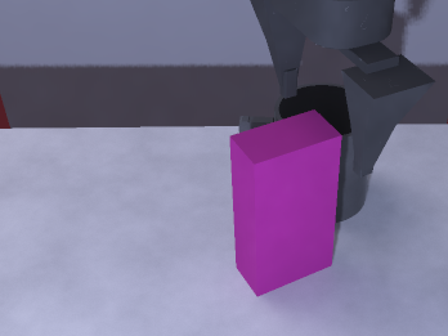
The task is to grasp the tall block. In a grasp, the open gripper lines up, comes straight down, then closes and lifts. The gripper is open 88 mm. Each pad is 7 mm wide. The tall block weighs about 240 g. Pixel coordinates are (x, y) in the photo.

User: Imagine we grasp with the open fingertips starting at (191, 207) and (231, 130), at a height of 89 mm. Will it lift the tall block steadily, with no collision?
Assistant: No
